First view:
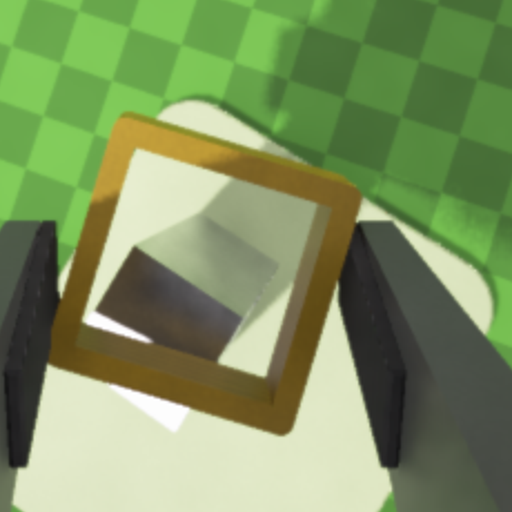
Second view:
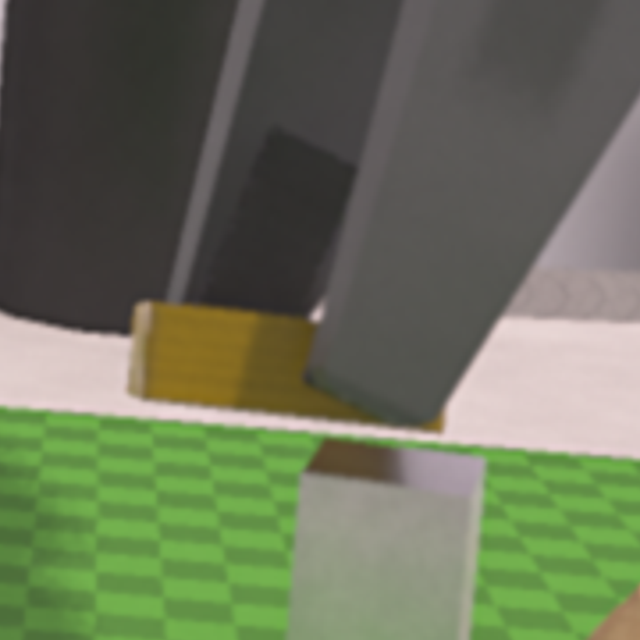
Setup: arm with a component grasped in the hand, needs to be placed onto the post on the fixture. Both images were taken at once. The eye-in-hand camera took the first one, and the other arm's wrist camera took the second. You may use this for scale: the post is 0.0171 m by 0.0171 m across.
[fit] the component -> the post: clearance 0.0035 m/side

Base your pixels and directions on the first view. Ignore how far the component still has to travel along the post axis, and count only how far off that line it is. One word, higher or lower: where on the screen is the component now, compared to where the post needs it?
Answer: higher
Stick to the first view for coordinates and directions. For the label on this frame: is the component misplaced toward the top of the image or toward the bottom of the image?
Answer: Top
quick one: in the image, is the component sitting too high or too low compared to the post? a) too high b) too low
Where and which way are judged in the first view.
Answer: a
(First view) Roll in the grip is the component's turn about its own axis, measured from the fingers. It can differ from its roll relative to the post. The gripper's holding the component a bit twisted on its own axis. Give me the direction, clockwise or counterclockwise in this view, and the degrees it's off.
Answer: Clockwise, 17°
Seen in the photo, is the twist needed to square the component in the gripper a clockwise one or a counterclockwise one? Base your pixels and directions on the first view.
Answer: It's a counterclockwise twist.
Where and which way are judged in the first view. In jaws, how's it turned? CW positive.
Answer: +17°
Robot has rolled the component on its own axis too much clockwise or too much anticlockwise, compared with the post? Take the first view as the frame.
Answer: anticlockwise
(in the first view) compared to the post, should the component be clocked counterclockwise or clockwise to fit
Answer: clockwise
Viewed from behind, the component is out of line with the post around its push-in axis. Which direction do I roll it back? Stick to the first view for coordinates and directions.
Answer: Clockwise
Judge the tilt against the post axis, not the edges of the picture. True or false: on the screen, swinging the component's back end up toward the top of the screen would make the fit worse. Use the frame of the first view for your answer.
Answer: False
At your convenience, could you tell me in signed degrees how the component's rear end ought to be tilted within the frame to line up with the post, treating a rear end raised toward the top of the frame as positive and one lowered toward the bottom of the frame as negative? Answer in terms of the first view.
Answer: +5°
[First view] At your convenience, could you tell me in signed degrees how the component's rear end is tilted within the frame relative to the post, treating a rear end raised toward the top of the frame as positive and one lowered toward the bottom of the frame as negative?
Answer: -5°
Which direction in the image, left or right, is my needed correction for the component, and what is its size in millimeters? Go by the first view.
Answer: Left, 7 mm
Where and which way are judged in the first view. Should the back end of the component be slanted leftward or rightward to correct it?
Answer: It should be slanted leftward.
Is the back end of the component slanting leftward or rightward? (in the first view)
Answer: It slants rightward.
